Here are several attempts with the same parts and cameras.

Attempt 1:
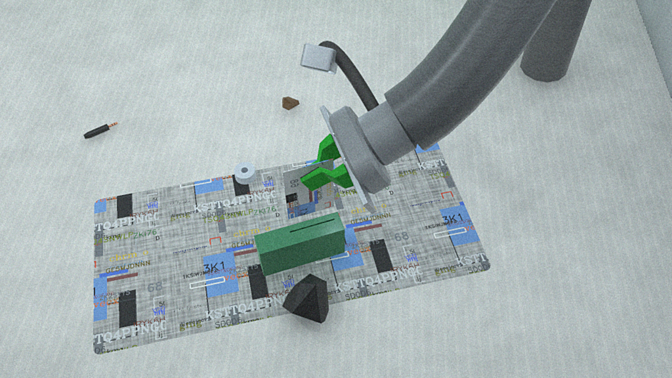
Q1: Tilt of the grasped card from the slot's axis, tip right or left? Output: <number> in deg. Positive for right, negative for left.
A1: 0
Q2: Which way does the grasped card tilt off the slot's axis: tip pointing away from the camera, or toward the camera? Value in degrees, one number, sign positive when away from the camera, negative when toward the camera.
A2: 0
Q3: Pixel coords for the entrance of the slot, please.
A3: (312, 225)

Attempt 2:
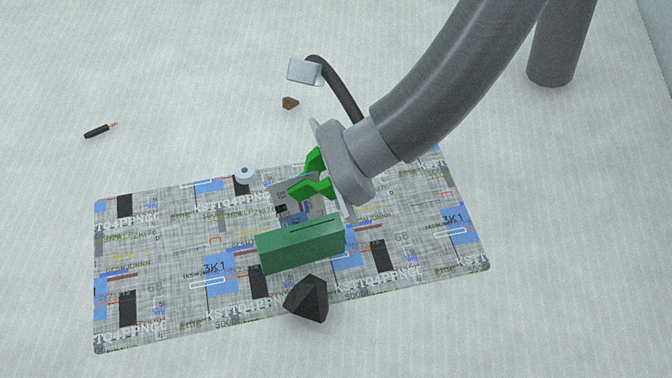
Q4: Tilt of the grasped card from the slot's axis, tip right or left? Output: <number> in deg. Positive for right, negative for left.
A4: 5
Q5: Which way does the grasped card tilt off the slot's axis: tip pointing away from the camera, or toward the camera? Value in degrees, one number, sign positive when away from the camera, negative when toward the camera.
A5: 1
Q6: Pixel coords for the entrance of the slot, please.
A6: (312, 225)

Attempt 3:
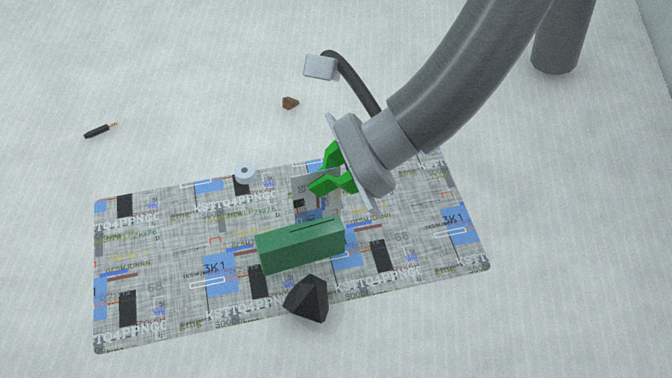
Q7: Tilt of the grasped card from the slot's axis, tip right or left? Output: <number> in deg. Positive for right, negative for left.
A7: 0
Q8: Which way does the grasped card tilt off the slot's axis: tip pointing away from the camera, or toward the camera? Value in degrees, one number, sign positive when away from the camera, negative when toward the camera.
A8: -1
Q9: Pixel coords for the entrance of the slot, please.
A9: (312, 225)

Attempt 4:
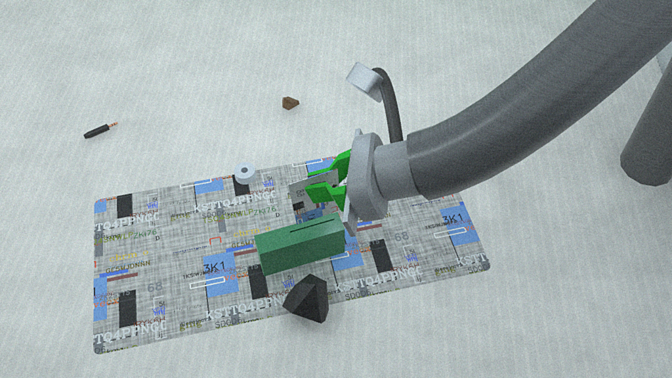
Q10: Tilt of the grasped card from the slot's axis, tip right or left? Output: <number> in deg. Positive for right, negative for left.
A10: 3
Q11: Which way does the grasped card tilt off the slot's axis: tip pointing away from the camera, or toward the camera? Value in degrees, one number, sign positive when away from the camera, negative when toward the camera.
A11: 4
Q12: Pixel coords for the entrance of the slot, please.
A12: (312, 225)

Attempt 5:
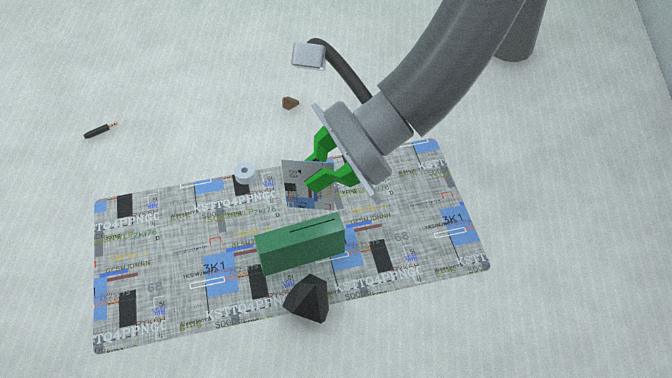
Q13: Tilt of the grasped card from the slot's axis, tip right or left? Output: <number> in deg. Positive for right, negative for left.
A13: 0
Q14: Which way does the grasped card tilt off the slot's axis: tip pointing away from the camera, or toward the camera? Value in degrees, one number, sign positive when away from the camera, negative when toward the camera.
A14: 0
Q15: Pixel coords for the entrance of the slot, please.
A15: (312, 225)

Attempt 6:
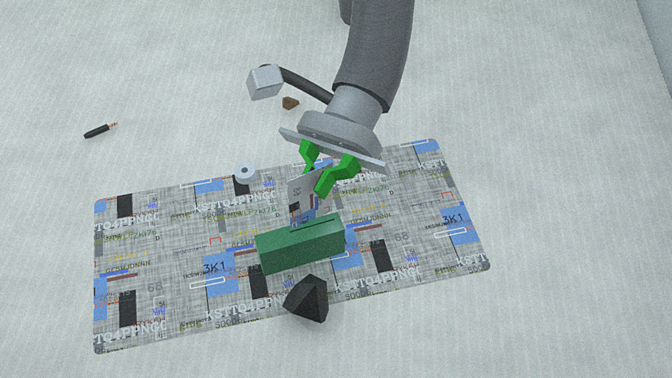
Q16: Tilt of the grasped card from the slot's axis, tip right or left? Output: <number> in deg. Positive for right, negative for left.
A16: -1
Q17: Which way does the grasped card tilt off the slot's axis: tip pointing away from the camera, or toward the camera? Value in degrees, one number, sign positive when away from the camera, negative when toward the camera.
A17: -2
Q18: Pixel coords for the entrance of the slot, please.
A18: (312, 225)

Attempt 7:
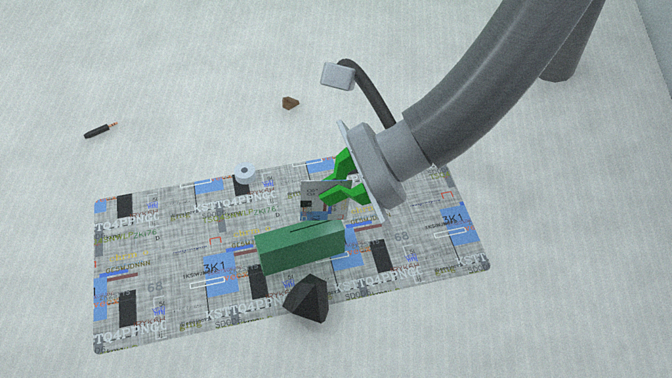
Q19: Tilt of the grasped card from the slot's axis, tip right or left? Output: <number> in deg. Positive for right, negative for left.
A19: -3
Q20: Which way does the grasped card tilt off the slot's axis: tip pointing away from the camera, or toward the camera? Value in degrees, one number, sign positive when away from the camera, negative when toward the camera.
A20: 5
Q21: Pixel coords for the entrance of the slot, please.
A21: (312, 225)

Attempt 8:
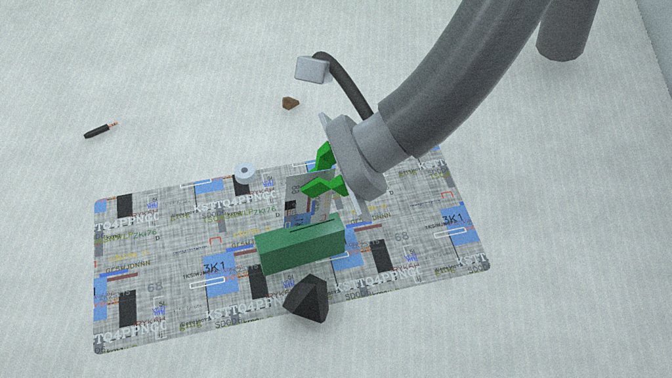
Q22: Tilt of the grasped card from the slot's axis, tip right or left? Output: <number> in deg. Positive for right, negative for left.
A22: -6
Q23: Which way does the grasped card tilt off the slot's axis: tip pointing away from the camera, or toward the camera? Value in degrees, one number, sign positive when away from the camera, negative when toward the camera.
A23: -6
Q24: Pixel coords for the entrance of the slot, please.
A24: (312, 225)
